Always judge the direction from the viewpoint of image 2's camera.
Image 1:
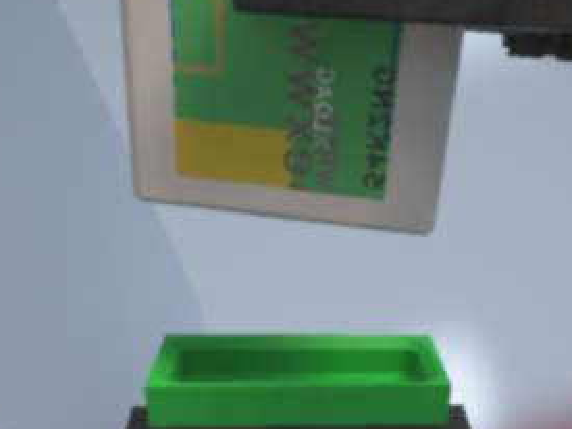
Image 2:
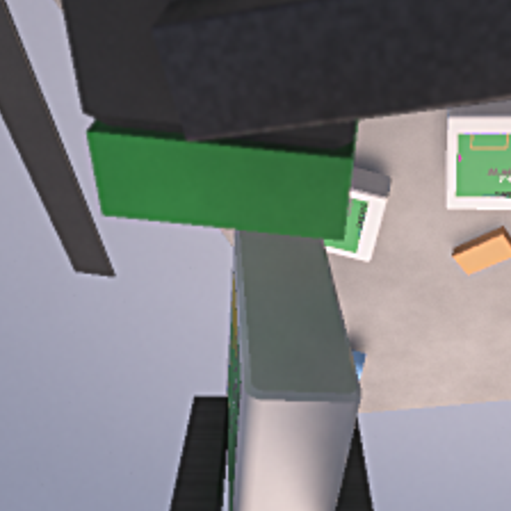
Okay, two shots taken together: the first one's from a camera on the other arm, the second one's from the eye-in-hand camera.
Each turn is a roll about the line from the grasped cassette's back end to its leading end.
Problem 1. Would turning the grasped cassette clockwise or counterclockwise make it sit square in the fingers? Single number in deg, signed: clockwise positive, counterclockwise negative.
+5
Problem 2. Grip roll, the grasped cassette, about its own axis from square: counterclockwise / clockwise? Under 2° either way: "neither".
Counterclockwise
